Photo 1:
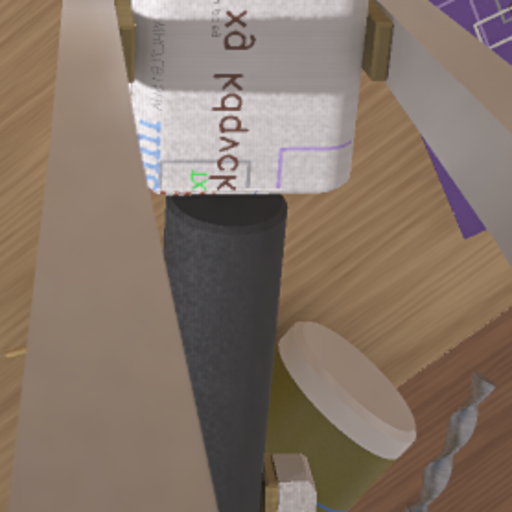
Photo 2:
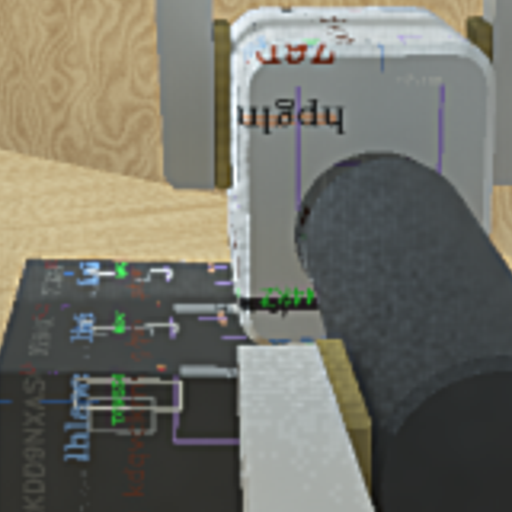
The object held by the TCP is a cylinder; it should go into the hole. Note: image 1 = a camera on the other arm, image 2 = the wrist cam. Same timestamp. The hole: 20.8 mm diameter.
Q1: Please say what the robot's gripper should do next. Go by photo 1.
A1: Shift the cylinder 2.1 mm to the far side. Then push it straight in.

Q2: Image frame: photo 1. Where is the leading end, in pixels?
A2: (226, 197)

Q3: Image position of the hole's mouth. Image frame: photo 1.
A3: (228, 124)

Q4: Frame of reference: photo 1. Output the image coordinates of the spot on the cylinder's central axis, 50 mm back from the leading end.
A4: (210, 436)

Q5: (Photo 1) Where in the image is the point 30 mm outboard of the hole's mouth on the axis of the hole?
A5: (219, 280)

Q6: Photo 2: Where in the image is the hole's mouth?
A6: (376, 233)

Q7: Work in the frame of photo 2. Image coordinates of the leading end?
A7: (388, 239)

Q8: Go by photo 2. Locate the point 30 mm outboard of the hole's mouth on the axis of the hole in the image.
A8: (407, 297)

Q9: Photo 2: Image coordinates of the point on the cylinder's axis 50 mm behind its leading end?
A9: (446, 369)

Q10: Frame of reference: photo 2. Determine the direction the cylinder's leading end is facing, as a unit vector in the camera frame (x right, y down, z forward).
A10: [-0.04, -0.32, 0.95]

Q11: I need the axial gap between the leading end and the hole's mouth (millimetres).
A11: 12.2 mm

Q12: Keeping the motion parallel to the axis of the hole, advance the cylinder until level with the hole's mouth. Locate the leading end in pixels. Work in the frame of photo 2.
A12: (376, 216)

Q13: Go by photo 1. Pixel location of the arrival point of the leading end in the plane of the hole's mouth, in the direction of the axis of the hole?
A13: (230, 130)

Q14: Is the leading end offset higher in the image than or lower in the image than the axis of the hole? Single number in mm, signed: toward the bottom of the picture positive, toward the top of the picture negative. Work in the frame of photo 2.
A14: -2.1

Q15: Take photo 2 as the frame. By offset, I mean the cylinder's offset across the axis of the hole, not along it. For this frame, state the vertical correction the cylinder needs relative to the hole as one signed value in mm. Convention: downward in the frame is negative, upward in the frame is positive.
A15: -2.1 mm
